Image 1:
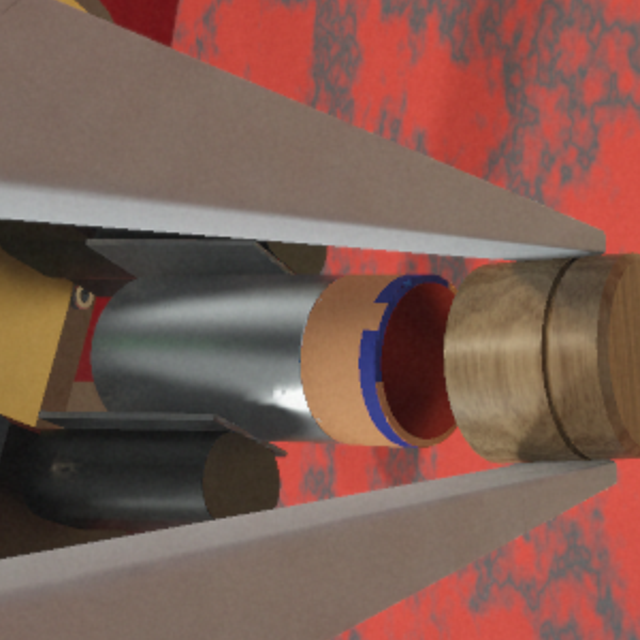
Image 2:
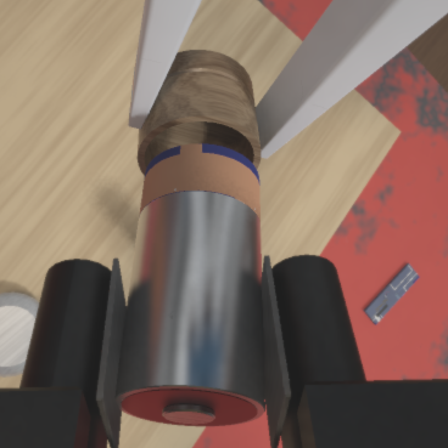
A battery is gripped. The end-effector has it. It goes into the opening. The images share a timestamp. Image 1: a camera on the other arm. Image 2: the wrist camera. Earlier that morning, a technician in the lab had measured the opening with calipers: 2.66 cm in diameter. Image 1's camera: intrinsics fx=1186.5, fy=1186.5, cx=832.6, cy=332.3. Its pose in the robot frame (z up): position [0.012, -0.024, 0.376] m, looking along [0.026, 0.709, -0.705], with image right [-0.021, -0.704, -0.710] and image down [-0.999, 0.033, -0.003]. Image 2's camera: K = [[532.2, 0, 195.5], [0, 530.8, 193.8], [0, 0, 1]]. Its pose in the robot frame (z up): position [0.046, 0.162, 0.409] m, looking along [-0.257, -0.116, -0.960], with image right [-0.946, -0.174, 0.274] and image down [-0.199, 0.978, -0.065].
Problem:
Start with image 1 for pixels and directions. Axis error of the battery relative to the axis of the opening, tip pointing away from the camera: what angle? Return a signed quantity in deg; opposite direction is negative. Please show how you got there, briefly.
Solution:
Tip at (431, 360)
50 mm back along its center line: (158, 355)
If it were straight, that would be at (151, 377)
The difference has a component of 8.0 px further from the camera
At about 4.94 px/mm, that's 8.0 / 4.94 = 1.6 mm
Its rear end leans asin(1.6 / 50) = 2° that way, so its tip points nearer to the camera
Answer: -2
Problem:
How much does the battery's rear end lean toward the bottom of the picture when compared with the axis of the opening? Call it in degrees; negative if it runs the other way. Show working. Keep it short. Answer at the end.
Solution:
Tip at (431, 360)
50 mm back along its center line: (158, 355)
If it were straight, that would be at (151, 377)
The difference has a component of 21.5 px toward the top of the picture
At about 6.26 px/mm, that's 21.5 / 6.26 = 3.4 mm
Its rear end leans asin(3.4 / 50) = 4° that way, so its tip points toward the bottom of the picture
Answer: -4
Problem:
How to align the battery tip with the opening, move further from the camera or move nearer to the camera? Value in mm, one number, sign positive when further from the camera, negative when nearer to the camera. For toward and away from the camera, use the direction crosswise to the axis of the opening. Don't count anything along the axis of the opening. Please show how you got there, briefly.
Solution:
Image 1: tip at (431, 360), opening at (499, 363)
Image 2: tip at (202, 180), opening at (199, 159)
Let g be the gap along the axis, d the offset away from image 1's camera, and s the offset downward in image 1
s ≈ -1.0 mm
In image 1 it looks 9.7 mm out along the axis: 0.87 g - 0.49 d = 9.7
In image 2 it looks 4.7 mm out along the axis: 0.77 g + 0.6 d + 0.24 s = 4.7
Solving: g = 9.2 mm, d = -3.5 mm
Answer: 3.5
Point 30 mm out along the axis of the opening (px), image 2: (203, 269)
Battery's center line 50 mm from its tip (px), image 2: (189, 410)
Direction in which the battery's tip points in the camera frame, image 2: [0.05, -0.81, 0.59]
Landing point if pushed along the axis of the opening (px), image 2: (200, 149)
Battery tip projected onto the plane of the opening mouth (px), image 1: (486, 357)
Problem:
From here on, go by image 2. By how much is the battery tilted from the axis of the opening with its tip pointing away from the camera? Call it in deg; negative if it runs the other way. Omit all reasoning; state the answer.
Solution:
0
